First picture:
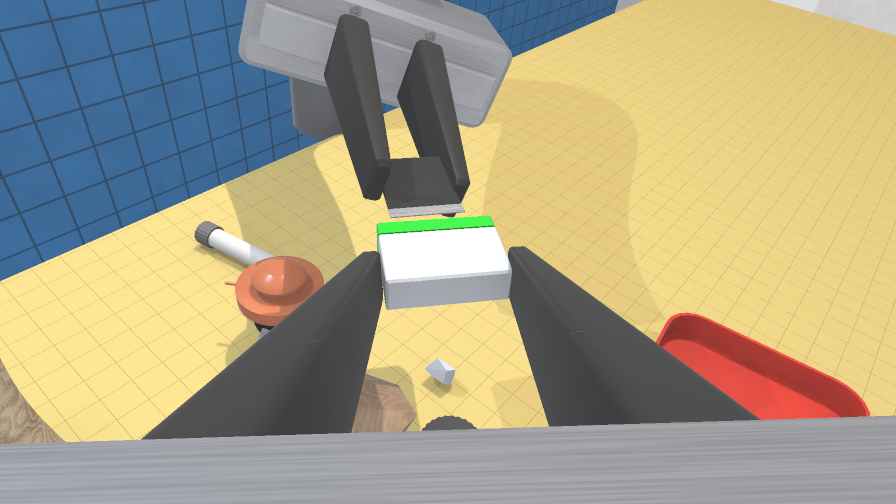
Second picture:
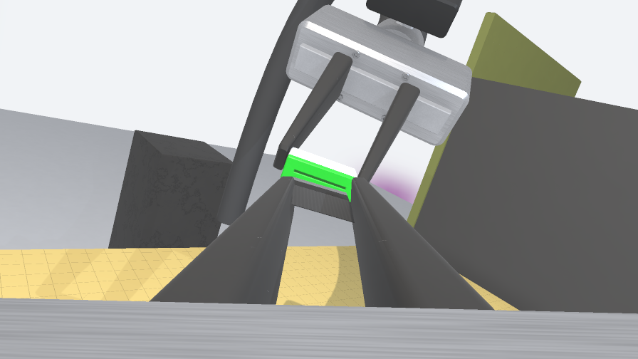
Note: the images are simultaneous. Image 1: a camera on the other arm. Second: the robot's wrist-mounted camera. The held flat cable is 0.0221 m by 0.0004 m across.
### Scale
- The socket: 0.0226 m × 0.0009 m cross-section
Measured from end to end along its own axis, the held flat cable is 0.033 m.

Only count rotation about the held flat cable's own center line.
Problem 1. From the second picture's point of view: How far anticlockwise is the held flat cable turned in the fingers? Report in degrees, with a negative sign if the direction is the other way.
-17
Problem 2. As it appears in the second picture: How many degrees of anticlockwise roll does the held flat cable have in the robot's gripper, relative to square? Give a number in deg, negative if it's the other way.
-17
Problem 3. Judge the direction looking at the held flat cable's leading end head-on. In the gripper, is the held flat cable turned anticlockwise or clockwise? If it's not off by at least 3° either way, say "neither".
anticlockwise
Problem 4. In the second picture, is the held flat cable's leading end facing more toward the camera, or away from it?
away
